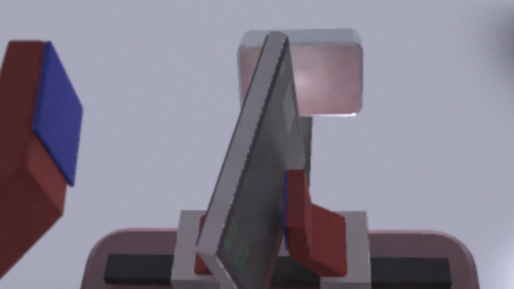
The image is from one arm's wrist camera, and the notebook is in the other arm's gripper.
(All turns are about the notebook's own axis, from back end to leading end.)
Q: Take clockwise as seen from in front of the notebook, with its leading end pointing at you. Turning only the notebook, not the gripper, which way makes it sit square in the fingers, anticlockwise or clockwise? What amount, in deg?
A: Anticlockwise, 15°
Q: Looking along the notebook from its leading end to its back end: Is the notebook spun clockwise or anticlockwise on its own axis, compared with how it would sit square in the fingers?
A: Clockwise
